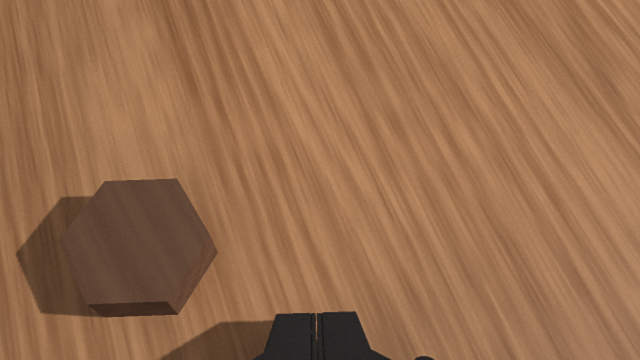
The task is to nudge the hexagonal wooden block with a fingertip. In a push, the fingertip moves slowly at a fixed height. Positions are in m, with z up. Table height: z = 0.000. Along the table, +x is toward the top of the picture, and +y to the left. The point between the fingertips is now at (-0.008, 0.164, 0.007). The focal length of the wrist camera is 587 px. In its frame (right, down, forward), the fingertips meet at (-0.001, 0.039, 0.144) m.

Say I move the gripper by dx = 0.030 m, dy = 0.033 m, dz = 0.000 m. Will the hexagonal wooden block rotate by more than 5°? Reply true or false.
true
